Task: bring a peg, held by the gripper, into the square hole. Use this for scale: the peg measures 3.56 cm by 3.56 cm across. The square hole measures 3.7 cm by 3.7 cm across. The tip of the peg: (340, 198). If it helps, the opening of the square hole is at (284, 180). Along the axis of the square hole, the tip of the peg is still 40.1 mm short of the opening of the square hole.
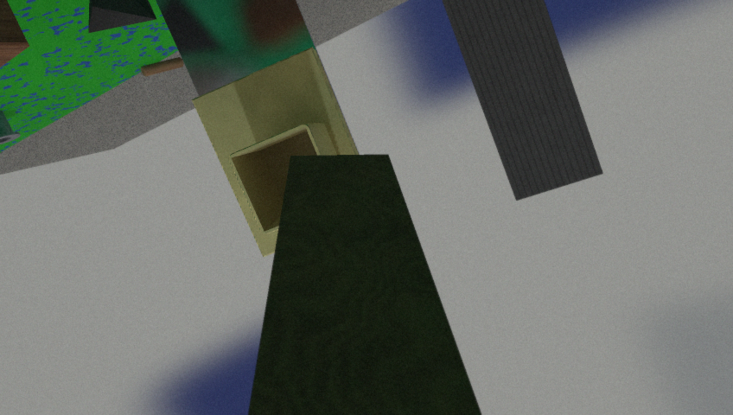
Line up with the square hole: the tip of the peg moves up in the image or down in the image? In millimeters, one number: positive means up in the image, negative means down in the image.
2.1
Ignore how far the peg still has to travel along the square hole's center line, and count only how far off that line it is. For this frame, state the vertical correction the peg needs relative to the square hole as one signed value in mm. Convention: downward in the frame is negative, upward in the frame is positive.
+2.1 mm
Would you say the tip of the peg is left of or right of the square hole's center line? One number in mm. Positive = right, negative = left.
29.0
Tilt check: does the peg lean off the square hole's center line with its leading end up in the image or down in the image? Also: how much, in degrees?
up, 14.8°
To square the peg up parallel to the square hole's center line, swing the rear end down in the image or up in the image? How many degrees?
up, 14.8°
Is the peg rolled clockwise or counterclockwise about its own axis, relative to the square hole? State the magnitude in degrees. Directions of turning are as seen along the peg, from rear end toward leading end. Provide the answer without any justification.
clockwise, 22.6°
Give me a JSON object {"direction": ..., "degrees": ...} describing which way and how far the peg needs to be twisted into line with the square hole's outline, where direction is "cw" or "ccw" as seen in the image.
{"direction": "ccw", "degrees": 22.6}
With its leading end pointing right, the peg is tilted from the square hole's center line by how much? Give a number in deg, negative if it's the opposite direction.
-6.5
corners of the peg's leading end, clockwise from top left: (294, 157), (384, 156), (382, 235), (298, 238)
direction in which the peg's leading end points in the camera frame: [-0.08, -0.42, 0.91]
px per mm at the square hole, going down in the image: 2.2
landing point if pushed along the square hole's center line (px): (347, 185)
